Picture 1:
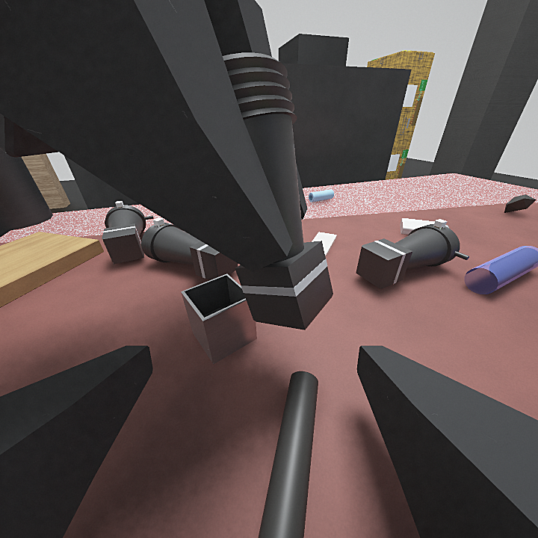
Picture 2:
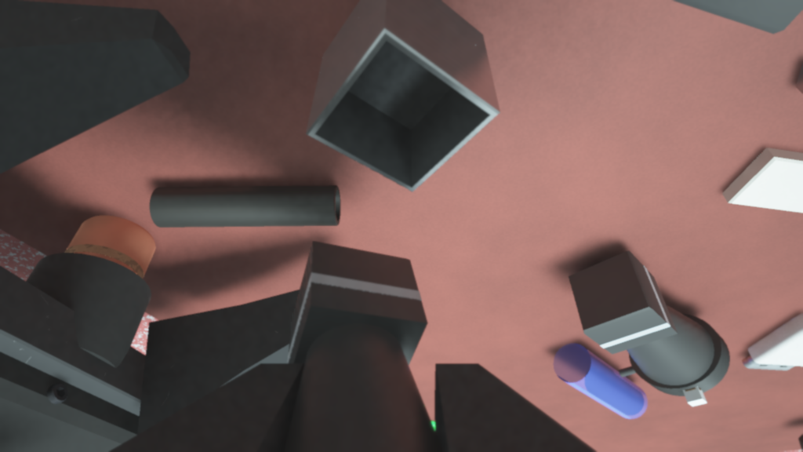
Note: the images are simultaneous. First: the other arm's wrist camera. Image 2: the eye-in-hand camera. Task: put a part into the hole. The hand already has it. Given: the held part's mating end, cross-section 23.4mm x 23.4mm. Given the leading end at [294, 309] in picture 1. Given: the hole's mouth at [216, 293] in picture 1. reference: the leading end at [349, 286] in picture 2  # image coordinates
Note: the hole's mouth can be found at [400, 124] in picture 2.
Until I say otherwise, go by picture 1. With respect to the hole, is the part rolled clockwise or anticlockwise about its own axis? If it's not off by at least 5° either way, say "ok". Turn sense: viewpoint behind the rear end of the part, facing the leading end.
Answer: anticlockwise
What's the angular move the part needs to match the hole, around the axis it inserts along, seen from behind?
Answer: 17 degrees clockwise
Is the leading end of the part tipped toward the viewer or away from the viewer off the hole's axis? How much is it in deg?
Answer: toward, 15°
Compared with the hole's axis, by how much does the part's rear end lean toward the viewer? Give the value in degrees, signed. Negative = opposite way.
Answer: -15
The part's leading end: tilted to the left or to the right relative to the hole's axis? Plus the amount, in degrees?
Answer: right, 13°
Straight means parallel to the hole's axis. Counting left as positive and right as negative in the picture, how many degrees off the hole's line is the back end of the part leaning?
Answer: 13°
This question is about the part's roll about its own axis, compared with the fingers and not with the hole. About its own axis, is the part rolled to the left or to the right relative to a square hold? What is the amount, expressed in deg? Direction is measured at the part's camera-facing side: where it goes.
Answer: left, 19°
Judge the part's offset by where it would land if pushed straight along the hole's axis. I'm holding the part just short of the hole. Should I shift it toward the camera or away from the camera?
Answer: I should shift it away from the camera.
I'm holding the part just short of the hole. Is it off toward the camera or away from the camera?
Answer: It's off toward the camera.
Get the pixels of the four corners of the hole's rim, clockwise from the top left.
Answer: [184, 291], [226, 275], [250, 296], [204, 317]
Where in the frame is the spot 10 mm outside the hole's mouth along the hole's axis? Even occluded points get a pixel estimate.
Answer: [213, 277]
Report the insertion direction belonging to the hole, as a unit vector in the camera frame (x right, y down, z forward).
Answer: [0.01, 0.83, 0.56]
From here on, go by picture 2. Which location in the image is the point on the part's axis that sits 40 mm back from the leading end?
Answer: [361, 431]
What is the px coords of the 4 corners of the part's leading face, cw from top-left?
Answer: [314, 240], [406, 258], [379, 326], [294, 314]
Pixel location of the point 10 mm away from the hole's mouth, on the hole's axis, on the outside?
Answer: [400, 159]
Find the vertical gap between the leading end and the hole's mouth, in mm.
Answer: 9.7 mm
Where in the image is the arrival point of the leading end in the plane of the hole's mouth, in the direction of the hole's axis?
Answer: [352, 255]
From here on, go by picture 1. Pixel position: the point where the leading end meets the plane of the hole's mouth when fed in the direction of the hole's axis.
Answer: [293, 326]
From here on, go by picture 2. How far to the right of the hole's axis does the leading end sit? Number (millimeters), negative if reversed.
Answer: -8.8
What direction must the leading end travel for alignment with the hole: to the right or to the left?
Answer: right
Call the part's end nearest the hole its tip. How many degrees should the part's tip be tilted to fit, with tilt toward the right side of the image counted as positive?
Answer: 7°
